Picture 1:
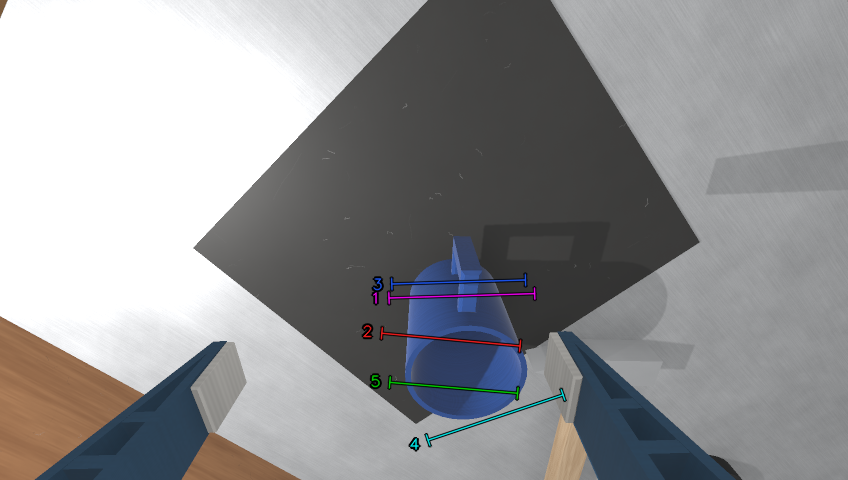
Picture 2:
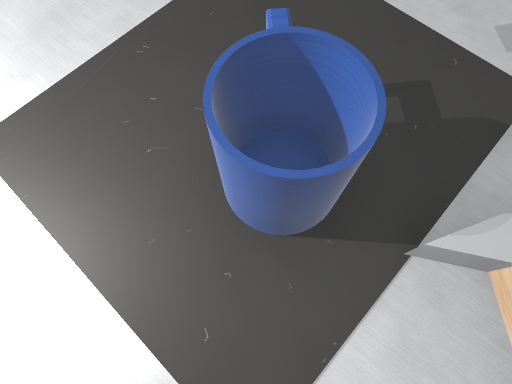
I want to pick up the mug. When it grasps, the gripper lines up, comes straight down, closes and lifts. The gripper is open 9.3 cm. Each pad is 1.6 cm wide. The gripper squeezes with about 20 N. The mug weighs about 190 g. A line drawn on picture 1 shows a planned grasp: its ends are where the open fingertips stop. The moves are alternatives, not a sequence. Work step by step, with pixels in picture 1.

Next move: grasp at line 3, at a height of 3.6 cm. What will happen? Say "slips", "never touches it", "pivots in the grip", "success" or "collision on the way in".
Open fingertips: [391, 283] and [525, 279]
Way in: clear.
The fingers overlap it by 4.9 cm from their tips.
Width at the pads: 4.5 cm
Once gripped, the pads press on it head-on.
Weight: about 190 g
Center of mass: [458, 318], 2.7 cm horizontally from the middle of where it's gripped
The pads can hold that.
Answer: success

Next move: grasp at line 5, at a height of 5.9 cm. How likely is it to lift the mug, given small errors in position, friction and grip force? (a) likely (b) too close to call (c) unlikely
Open fingertips: [389, 382] and [517, 393]
Way in: clear.
The fingers overlap it by 2.7 cm from their tips.
They meet a corner or a slope.
That's too steep for friction to hold.
Answer: c
